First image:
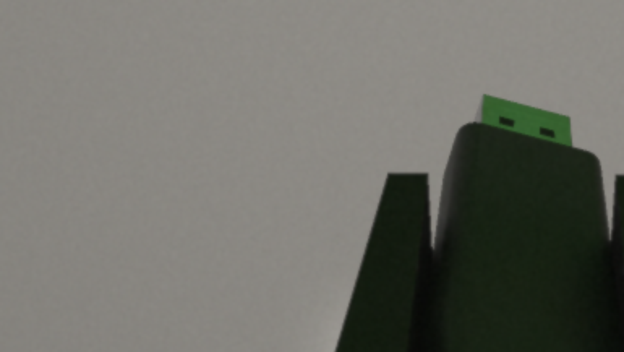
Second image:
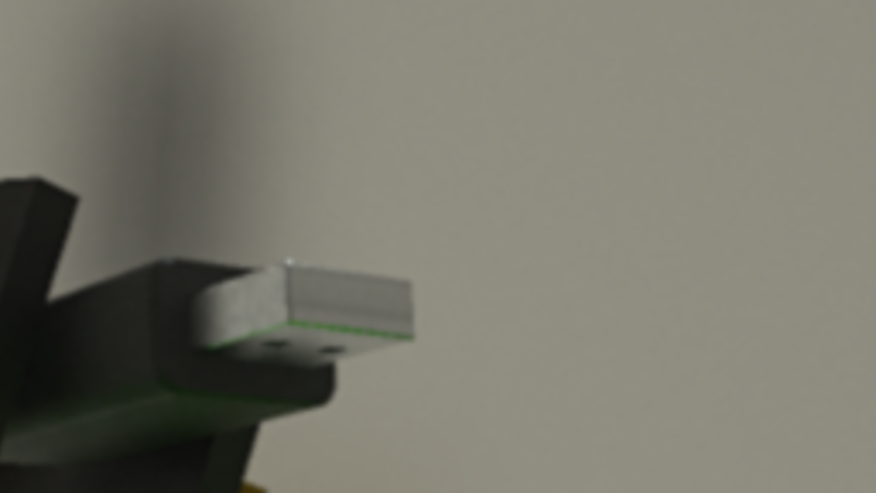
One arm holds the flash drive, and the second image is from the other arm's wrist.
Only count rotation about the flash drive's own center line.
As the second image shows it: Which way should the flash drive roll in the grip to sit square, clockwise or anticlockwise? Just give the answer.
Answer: Clockwise
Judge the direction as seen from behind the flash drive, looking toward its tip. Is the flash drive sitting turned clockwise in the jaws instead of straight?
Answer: Yes
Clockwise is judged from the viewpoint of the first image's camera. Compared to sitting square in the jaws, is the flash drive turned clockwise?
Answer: Yes
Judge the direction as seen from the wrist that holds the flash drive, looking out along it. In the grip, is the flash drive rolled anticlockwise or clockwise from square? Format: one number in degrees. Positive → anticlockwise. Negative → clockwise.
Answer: -16.2
